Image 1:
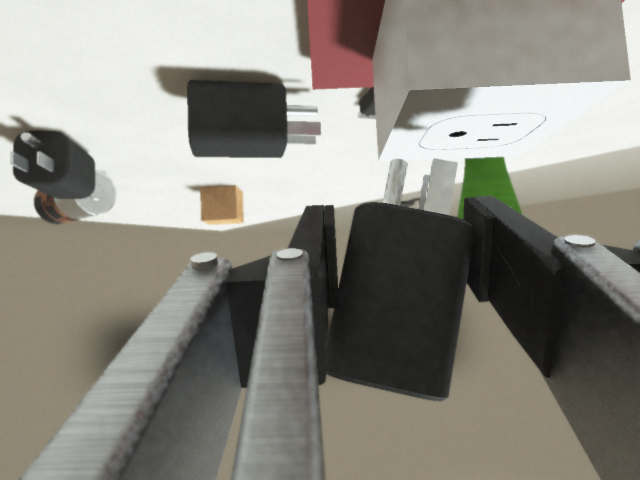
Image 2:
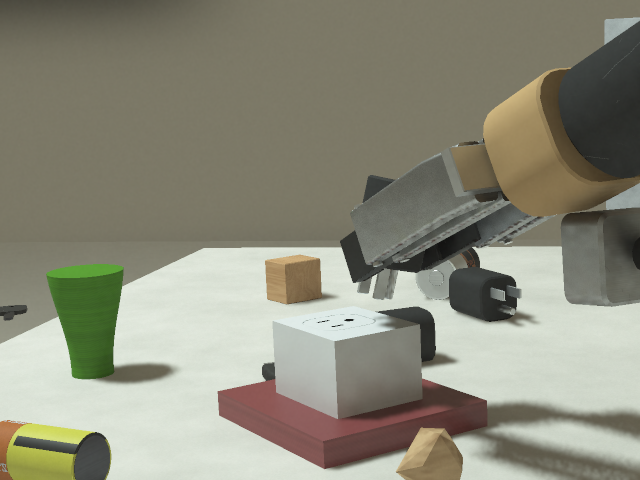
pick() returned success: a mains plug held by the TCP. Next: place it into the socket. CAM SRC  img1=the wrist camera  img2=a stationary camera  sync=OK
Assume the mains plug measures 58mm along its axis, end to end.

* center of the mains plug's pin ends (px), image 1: [421, 165]
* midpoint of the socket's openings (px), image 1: [478, 133]
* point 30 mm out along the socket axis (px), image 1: [486, 236]
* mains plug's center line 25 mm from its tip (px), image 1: [404, 254]
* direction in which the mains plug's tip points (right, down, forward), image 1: [0.21, -0.96, 0.17]
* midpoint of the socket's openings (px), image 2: [339, 321]
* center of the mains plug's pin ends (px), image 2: [378, 297]
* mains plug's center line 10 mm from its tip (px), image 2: [382, 277]
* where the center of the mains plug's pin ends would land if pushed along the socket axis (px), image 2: [379, 318]
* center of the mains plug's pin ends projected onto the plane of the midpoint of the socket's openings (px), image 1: [418, 127]
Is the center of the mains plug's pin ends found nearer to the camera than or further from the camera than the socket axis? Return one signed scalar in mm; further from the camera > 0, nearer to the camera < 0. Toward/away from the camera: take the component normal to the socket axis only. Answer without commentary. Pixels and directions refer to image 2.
4.2
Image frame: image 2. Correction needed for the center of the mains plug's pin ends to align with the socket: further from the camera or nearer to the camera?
nearer
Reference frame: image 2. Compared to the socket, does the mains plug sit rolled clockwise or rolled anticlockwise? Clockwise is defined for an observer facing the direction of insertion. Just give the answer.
anticlockwise
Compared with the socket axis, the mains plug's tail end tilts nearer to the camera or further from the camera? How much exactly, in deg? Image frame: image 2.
5° further
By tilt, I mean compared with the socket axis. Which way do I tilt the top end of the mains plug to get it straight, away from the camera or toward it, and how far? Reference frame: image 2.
Toward the camera, 5 degrees
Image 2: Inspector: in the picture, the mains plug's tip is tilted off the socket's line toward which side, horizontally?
Left
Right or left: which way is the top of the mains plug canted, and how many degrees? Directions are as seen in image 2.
Right, 14 degrees
